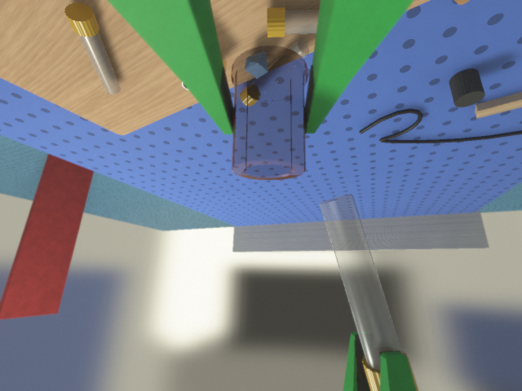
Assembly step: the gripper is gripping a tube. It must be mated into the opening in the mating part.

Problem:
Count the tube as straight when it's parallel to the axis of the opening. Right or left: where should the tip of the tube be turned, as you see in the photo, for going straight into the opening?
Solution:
right

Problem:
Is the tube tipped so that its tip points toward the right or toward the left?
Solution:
Its tip points toward the left.

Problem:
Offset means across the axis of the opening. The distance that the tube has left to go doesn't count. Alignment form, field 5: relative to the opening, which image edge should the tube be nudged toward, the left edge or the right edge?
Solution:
Left edge

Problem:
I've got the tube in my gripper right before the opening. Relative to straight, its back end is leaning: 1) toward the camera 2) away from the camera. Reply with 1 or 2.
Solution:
2

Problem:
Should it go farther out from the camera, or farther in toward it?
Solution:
Farther in toward the camera, 22.8 mm.
